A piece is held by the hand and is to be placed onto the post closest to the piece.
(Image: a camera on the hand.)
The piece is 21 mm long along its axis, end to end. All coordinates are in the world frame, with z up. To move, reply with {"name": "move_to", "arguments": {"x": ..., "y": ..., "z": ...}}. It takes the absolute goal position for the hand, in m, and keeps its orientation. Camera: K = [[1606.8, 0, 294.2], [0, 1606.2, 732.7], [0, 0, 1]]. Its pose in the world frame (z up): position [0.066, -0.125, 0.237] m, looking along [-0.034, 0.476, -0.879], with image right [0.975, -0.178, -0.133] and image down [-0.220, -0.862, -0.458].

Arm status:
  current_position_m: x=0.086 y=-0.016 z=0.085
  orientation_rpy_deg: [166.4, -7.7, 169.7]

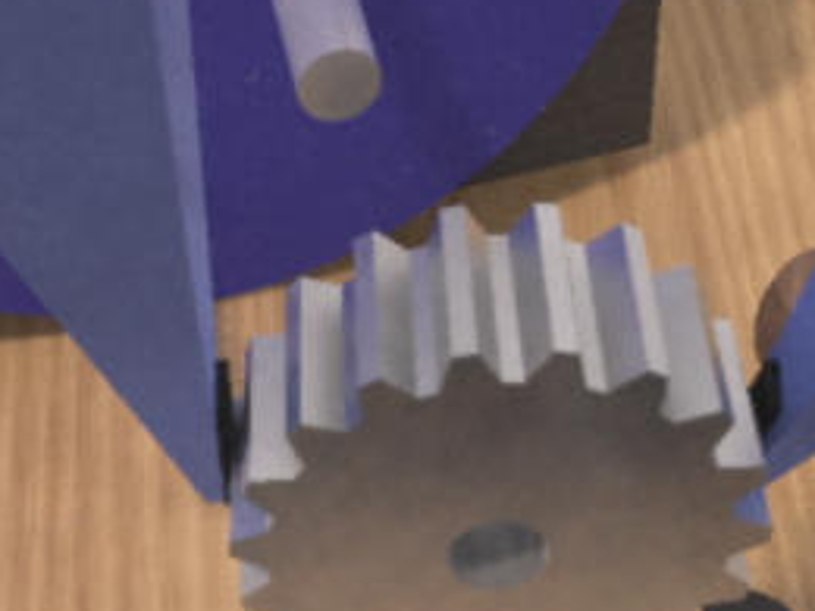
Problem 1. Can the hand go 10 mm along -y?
{"name": "move_to", "arguments": {"x": 0.086, "y": -0.026, "z": 0.085}}
